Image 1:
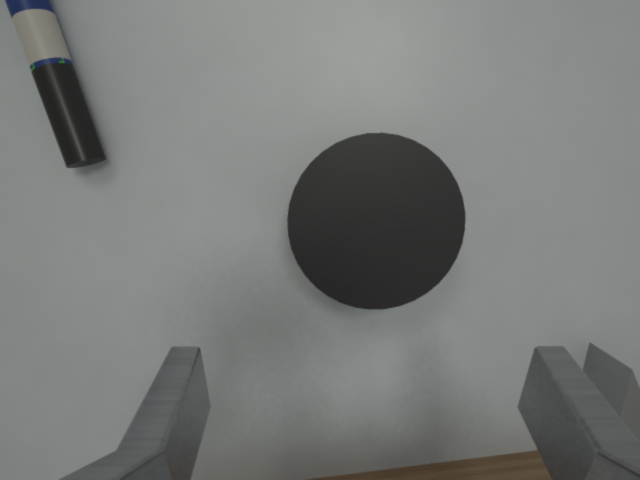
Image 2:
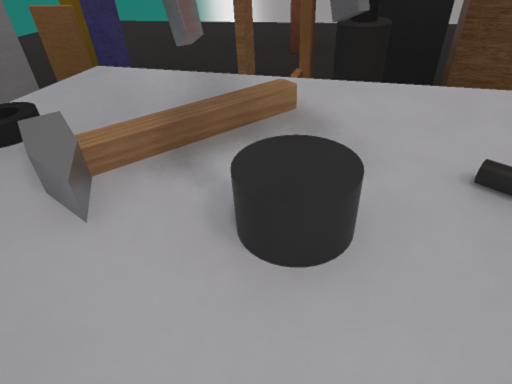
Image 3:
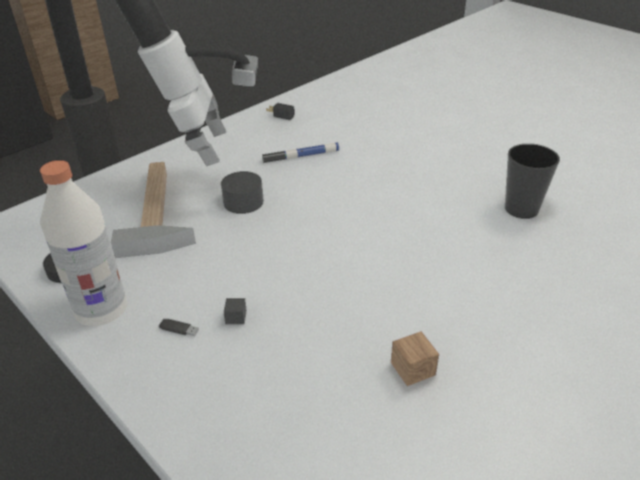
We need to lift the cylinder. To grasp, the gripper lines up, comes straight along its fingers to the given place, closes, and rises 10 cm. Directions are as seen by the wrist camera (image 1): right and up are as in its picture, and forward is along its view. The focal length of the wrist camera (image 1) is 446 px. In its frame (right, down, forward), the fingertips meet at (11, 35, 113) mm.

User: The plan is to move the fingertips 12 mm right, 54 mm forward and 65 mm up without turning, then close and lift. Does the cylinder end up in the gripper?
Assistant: Yes.

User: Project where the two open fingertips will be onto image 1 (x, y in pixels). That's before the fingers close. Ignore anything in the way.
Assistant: (273, 162) and (490, 161)
